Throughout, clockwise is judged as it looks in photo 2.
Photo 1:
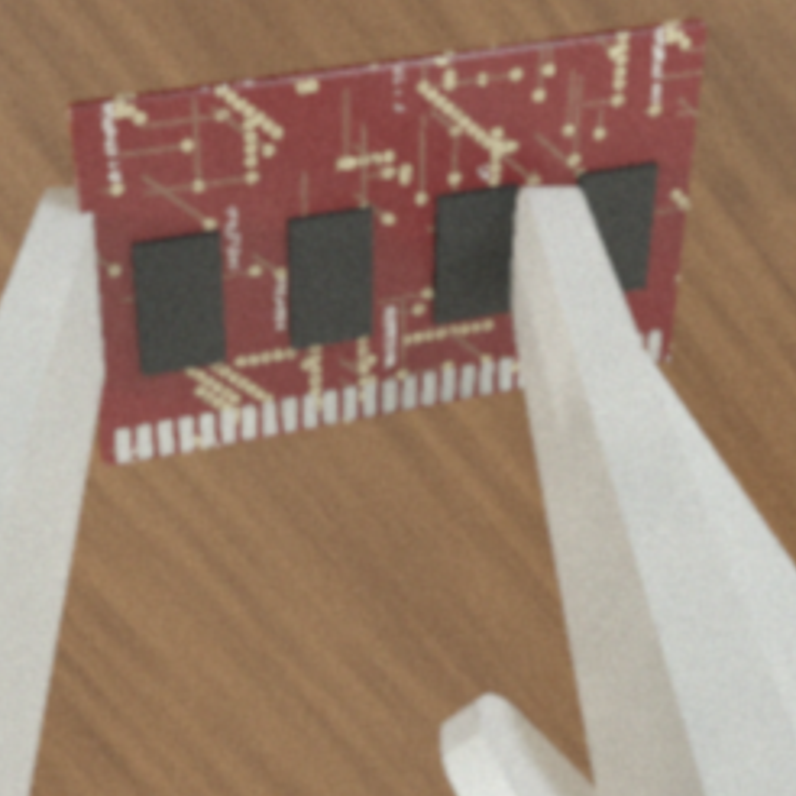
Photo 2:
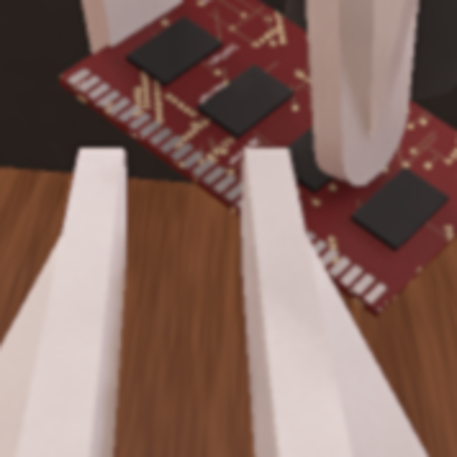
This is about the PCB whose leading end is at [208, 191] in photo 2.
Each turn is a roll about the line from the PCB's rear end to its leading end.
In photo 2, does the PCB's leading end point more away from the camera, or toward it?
toward

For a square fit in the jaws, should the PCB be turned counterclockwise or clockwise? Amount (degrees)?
counterclockwise, 17°
